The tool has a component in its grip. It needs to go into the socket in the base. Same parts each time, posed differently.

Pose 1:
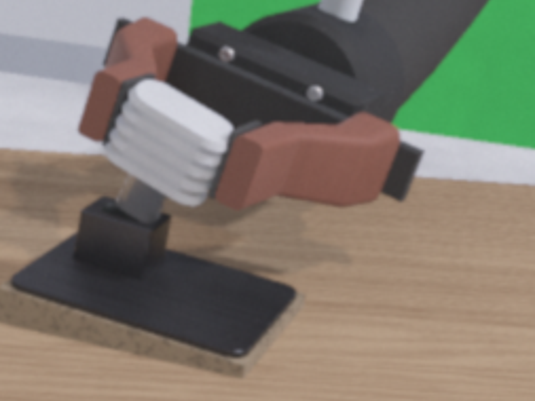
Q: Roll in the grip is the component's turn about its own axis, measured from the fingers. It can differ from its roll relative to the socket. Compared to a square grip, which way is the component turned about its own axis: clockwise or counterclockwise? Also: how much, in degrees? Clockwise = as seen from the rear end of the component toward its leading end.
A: 7° counterclockwise

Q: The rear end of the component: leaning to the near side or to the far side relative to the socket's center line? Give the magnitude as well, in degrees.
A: 16° to the near side

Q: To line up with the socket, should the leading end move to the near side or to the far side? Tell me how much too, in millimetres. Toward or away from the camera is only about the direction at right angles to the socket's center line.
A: 2.7 mm to the far side

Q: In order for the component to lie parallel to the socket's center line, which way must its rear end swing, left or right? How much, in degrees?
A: 13° left
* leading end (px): x=136, y=209
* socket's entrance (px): x=126, y=212
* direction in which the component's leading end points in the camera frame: [-0.33, 0.78, 0.53]
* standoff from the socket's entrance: 2.5 mm

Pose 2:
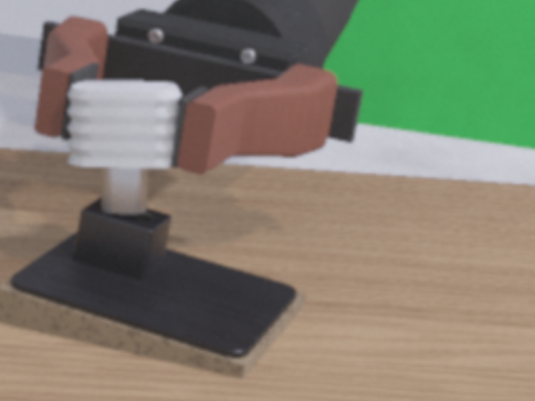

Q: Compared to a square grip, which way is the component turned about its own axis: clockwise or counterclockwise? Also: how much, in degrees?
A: 17° counterclockwise

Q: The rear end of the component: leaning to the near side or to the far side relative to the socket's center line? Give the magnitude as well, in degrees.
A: 3° to the far side

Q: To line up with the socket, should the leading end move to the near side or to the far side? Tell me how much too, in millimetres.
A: 2.3 mm to the far side

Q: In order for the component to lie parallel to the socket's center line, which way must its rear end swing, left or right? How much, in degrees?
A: 10° right
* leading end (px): x=124, y=210
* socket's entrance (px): x=126, y=212
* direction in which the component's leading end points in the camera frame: [0.01, 0.98, 0.20]
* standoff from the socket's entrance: 1.4 mm

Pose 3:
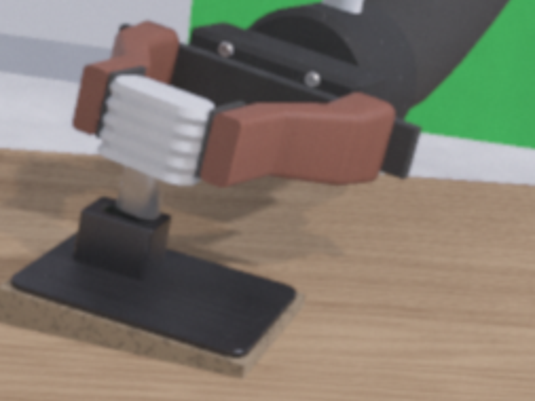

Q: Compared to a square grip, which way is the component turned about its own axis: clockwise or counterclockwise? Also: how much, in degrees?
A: 0°

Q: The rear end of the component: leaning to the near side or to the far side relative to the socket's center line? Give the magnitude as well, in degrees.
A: 0°

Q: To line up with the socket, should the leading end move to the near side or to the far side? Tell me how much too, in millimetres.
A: 0.9 mm to the far side

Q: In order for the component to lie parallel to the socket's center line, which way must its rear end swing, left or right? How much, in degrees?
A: 3° left
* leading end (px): x=137, y=211
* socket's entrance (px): x=126, y=212
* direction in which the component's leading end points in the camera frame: [-0.19, 0.94, 0.28]
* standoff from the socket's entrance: 1.3 mm

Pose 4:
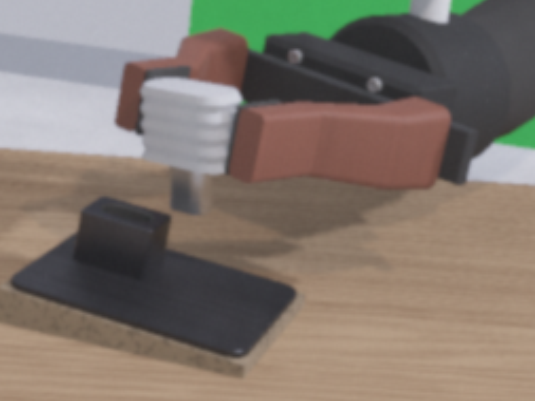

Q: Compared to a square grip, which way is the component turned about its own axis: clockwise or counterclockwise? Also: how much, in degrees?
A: 0°

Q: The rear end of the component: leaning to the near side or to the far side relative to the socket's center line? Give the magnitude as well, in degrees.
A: 2° to the far side

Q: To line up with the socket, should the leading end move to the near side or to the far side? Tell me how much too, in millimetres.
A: 3.9 mm to the near side

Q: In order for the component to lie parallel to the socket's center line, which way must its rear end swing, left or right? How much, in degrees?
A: 11° right
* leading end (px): x=190, y=209
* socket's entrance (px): x=126, y=212
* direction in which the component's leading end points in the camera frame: [0.03, 0.97, 0.23]
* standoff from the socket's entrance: 3.6 mm

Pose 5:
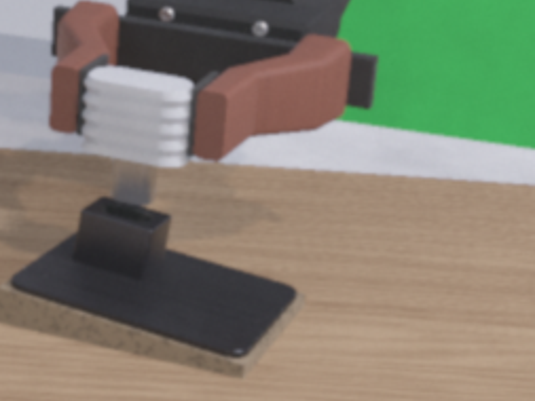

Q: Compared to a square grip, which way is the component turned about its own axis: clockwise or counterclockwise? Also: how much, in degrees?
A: 0°

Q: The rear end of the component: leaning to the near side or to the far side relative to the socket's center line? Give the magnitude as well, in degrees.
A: 4° to the near side

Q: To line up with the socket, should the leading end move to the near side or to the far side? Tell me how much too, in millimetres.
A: 1.3 mm to the near side

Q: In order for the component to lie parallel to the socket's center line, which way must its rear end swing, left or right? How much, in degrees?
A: 6° right
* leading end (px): x=132, y=198
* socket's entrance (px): x=126, y=212
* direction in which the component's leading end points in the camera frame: [-0.04, 0.94, 0.33]
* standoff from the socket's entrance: 4.4 mm
